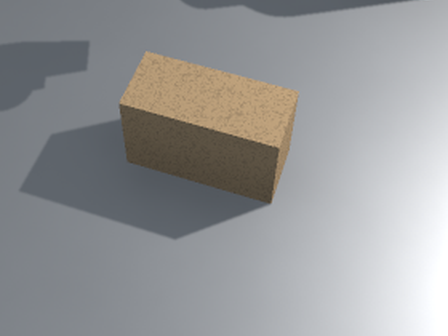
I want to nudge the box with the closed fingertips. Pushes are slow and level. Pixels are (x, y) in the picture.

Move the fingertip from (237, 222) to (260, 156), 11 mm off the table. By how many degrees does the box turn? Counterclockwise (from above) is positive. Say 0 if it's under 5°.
23

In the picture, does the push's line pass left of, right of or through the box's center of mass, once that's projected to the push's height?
Right of it

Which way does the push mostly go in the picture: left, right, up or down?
up
